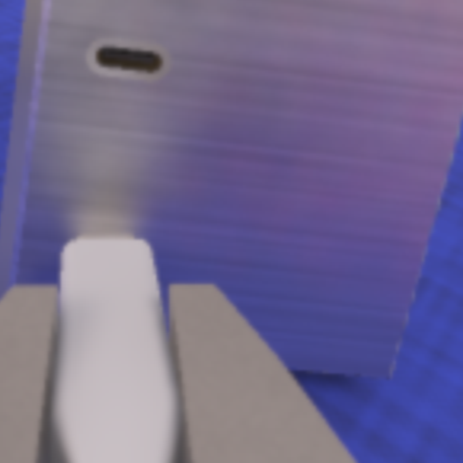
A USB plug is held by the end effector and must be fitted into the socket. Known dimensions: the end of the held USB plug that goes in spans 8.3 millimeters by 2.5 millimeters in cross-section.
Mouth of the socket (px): (128, 59)
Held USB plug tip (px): (105, 242)
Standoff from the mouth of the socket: 0 mm
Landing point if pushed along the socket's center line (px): (105, 240)
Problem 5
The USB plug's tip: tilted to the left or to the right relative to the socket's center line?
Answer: Left
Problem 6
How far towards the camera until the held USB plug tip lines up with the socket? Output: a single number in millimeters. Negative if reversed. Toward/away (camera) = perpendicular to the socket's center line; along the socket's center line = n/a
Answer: 27
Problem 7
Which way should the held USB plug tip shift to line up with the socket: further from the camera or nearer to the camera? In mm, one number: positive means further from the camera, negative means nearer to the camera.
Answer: -27
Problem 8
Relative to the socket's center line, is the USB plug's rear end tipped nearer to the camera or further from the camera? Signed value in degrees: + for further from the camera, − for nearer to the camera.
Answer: -13
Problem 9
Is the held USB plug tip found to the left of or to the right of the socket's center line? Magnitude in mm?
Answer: 4 mm left
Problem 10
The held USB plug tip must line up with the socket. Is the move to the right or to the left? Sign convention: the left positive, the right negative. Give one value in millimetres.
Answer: -4
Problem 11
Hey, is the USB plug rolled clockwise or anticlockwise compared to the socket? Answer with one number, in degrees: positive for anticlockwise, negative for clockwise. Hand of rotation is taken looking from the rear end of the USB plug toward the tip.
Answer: 8
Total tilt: 13°
